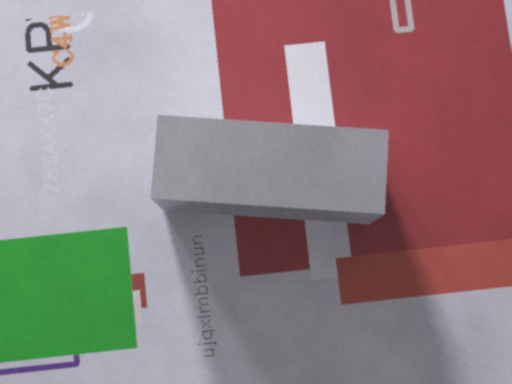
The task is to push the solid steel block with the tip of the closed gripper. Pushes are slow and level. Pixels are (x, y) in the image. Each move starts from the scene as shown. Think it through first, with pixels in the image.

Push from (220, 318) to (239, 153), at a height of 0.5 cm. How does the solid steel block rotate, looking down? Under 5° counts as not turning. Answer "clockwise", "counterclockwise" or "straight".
Center of mass: (269, 172)
Looking along the push, its line passes 1.2 cm left of the center of mass.
Pushing on the left turns it clockwise.
Answer: clockwise

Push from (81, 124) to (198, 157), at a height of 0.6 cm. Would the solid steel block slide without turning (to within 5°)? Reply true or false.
Center of mass: (269, 172)
The line of the push goes through the center of mass.
That leaves almost no lever to turn it.
Answer: true

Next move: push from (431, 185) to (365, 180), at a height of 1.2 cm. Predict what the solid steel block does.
Center of mass: (269, 172)
The line of the push goes through the center of mass.
That leaves almost no lever to turn it.
Answer: It slides along with almost no turn.
